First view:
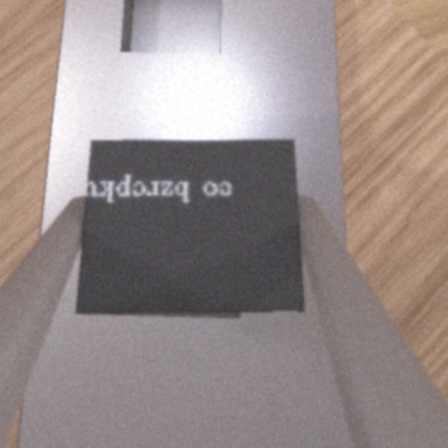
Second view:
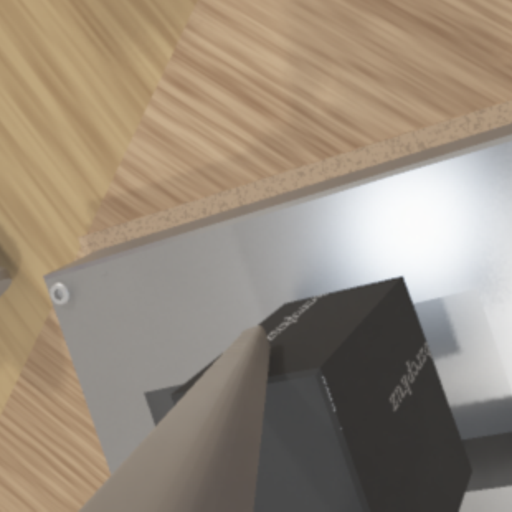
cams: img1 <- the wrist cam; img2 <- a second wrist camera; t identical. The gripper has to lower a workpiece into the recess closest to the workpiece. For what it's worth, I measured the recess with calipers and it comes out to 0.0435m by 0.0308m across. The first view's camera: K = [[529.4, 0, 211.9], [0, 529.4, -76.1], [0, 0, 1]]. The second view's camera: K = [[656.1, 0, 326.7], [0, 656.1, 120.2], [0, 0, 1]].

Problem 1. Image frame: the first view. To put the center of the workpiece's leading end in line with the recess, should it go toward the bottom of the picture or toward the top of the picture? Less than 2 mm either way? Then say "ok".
down

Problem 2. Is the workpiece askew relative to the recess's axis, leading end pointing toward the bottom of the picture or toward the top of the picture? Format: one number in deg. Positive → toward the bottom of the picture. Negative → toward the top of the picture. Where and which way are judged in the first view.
7
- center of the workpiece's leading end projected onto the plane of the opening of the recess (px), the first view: (193, 203)
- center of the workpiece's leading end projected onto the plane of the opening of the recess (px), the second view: (379, 371)
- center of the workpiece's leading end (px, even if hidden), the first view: (193, 207)

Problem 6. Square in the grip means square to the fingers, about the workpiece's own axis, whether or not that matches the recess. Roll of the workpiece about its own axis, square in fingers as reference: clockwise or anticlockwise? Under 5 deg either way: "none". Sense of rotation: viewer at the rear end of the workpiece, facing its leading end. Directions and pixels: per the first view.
none
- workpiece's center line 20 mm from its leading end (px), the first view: (192, 212)
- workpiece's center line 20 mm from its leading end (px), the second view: (339, 431)
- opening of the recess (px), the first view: (161, 250)
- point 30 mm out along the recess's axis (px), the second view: (420, 484)

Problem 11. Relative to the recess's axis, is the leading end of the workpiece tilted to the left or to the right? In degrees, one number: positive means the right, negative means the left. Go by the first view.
-1

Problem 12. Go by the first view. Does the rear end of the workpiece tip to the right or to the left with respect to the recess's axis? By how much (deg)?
1 deg right
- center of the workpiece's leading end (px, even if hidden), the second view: (375, 381)

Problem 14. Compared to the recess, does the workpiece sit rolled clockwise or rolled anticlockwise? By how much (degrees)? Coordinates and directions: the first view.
1 deg anticlockwise
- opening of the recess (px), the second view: (440, 398)

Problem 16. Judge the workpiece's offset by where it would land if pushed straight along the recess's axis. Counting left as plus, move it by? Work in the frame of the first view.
8.7 mm
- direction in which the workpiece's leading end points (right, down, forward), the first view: [-0.03, 0.42, 0.91]
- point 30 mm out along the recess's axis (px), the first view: (148, 289)
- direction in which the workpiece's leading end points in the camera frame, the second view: [0.40, -0.12, 0.91]
